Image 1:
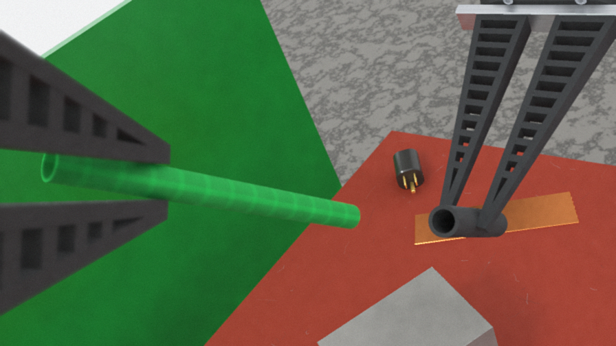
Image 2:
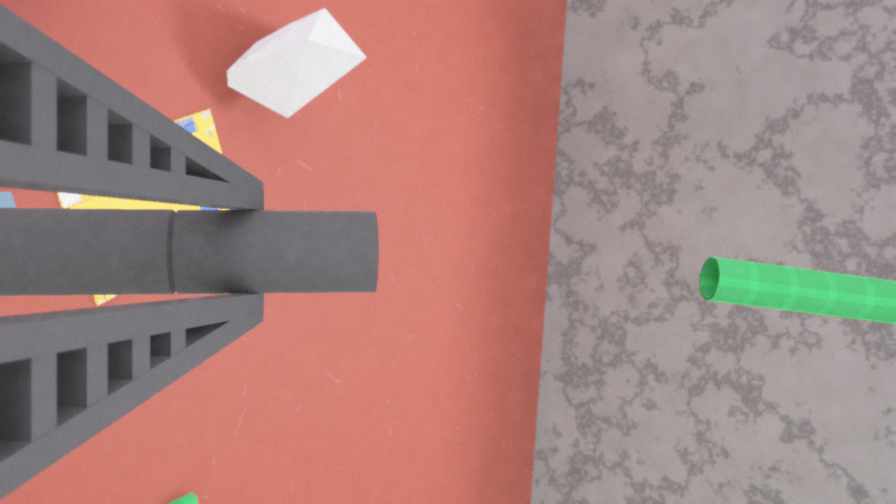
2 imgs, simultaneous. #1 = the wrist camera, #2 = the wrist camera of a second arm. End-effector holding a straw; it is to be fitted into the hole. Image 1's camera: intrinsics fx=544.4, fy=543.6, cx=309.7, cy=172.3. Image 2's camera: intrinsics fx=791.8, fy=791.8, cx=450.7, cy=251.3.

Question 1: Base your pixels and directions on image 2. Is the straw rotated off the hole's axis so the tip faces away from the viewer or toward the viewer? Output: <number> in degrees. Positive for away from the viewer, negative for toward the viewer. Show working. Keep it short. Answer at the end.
Tip at (709, 278)
30 mm back along its center line: (860, 297)
If it were straight, that would be at (855, 277)
The difference has a component of 6.3 px toward the viewer
At about 3.7 px/mm, that's 6.3 / 3.7 = 1.7 mm
Its back end leans asin(1.7 / 30) = 3° that way, so its tip points away from the viewer
=> 3

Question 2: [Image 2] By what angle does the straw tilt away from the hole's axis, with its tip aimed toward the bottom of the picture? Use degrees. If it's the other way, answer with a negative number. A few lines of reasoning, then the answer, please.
Tip at (709, 278)
30 mm back along its center line: (860, 297)
If it were straight, that would be at (855, 277)
The difference has a component of 20.1 px toward the bottom of the picture
At about 5.33 px/mm, that's 20.1 / 5.33 = 3.8 mm
Its back end leans asin(3.8 / 30) = 7° that way, so its tip points toward the top of the picture
=> -7
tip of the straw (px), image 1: (350, 216)
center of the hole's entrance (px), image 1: (443, 221)
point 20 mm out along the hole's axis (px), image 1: (421, 220)
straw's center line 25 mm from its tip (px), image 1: (296, 207)
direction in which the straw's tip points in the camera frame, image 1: [0.69, 0.17, 0.70]
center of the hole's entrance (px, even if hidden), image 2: (374, 251)
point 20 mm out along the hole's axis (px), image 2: (492, 251)
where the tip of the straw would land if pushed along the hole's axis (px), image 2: (374, 280)
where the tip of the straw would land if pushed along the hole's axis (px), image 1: (432, 220)
